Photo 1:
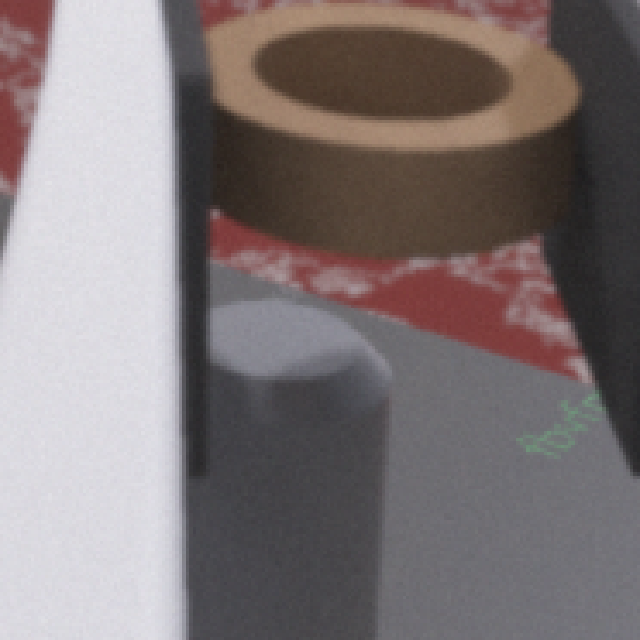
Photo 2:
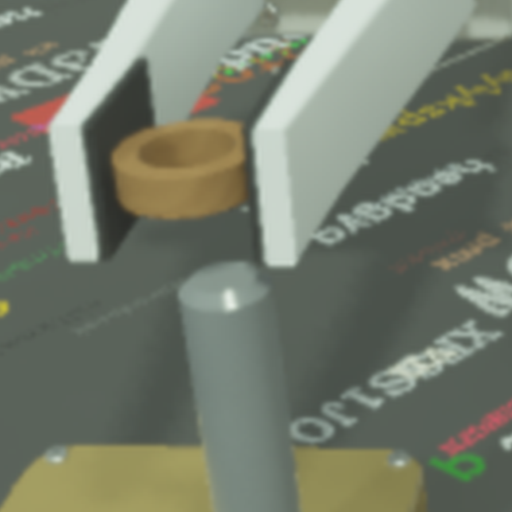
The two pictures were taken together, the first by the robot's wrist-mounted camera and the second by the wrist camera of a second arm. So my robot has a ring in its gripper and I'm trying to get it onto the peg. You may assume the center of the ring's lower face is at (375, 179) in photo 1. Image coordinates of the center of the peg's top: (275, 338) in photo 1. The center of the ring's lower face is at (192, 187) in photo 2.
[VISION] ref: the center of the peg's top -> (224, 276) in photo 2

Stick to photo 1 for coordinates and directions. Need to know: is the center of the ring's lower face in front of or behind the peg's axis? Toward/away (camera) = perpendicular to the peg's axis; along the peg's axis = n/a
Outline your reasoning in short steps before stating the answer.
Photo 1: bottom at (375, 179), peg at (275, 338)
Photo 2: bottom at (192, 187), peg at (224, 276)
Let g be the gap along the axis, d the offset away from photo 1's camera, and s the offset to the right in photo 1
s ≈ 5.4 mm
In photo 1 it looks 9.4 mm out along the axis: 0.9 g + 0.44 d - 0.01 s = 9.4
In photo 2 it looks 14.4 mm out along the axis: 0.89 g - 0.41 d + 0.2 s = 14.4
Solving: g = 12.8 mm, d = -4.7 mm
Answer: In front
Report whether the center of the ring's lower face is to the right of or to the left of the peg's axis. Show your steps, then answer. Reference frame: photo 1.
Bottom at (375, 179), peg at (275, 338)
Gap along the axis ≈ 12.8 mm
Pushed straight on, it lands at (364, 382)
Its miss has a component of 91.4 px to the right
Scale that way ≈ 16.88 px/mm
Offset = 91.4 / 16.88 = 5.4 mm
Answer: Right
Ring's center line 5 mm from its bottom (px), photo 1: (380, 99)
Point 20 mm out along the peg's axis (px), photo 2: (207, 159)
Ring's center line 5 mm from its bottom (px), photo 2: (188, 158)
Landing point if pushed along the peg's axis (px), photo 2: (203, 260)
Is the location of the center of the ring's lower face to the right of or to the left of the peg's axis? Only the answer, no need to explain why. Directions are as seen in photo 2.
Left
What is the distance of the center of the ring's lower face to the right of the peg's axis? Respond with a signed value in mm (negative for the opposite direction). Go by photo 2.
-2.7
